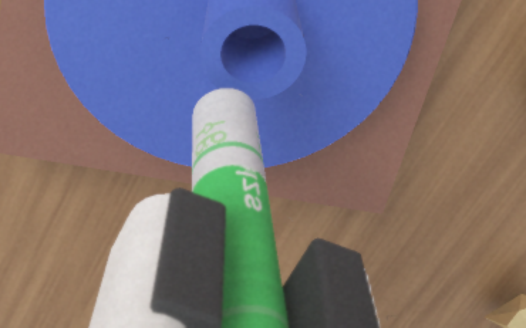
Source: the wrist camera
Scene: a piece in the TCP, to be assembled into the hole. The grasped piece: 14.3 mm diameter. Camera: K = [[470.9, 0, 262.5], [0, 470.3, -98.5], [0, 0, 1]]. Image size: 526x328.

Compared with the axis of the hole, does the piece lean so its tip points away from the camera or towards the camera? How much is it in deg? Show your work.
If it were straight, the piece would be seen about 39° from end-on
It's seen about 43° from end-on
Its rear end leans 43 - 39 = 4° away from the camera, so its tip points towards the camera
=> 4° towards
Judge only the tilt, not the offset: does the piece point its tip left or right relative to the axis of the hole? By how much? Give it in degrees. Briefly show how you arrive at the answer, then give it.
Tip at (224, 112)
30 mm back along its center line: (233, 243)
If it were straight, that would be at (216, 234)
The difference has a component of 16.8 px right
At about 5.9 px/mm, that's 16.8 / 5.9 = 2.8 mm
Its rear end leans asin(2.8 / 30) = 5° that way, so its tip points left
=> 5° left
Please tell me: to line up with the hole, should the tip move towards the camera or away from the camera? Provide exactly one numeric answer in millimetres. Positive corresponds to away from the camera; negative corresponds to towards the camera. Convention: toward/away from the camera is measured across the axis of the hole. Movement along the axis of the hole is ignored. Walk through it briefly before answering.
Tip at (224, 112), hole at (253, 54)
Gap along the axis ≈ 3.6 mm
Pushed straight in, it lands at (224, 102)
Its miss has a component of 48.1 px away from the camera
Scale that way ≈ 3.71 px/mm
Offset = 48.1 / 3.71 = 13.0 mm
=> -13.0
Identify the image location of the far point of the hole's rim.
(252, 82)
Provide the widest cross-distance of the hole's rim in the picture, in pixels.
65
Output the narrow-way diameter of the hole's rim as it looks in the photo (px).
57
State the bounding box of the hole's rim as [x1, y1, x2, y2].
[220, 24, 285, 82]
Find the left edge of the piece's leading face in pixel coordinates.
(192, 114)
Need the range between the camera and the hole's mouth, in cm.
11.5 cm
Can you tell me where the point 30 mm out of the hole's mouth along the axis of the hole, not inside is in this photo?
(256, 154)
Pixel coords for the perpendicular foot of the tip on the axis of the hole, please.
(253, 63)
